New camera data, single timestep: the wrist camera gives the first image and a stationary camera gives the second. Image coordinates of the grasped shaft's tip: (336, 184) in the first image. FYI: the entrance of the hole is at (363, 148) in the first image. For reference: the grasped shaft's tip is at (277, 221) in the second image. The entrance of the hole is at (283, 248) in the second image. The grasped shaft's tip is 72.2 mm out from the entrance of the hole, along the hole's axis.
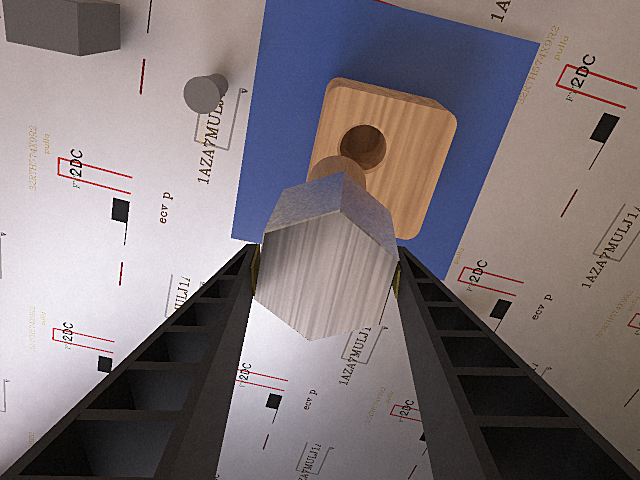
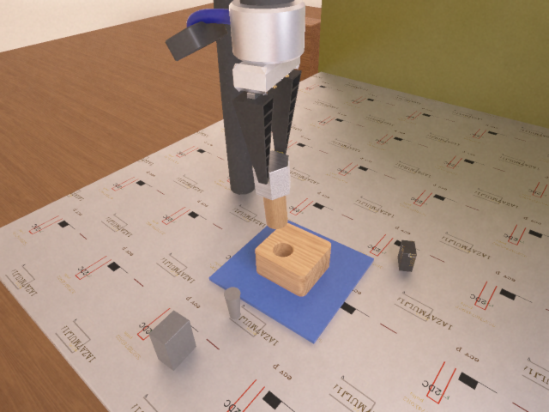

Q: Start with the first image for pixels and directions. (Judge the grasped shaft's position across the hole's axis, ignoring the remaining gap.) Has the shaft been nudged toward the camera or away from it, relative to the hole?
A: Toward it

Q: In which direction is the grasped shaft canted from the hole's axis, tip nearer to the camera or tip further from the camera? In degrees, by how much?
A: further, 3 deg

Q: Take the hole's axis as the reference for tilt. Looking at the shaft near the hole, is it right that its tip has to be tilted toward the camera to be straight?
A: Yes

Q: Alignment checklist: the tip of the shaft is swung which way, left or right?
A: right

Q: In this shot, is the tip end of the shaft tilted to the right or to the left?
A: It's tilted to the right.

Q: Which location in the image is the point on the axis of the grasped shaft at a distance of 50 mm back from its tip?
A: (332, 219)

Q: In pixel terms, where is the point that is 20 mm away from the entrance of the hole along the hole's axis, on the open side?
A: (365, 157)

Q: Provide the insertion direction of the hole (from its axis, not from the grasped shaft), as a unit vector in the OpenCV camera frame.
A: [0.01, -0.45, 0.89]

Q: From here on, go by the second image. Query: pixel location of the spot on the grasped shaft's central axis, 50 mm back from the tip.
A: (274, 194)

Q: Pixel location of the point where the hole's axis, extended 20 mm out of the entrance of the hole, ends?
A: (282, 239)

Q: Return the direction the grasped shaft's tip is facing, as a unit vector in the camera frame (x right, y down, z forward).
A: [0.08, 0.75, 0.65]

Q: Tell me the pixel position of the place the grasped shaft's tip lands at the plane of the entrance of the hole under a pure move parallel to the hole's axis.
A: (277, 257)

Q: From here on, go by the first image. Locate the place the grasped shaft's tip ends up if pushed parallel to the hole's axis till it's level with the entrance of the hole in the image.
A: (334, 148)
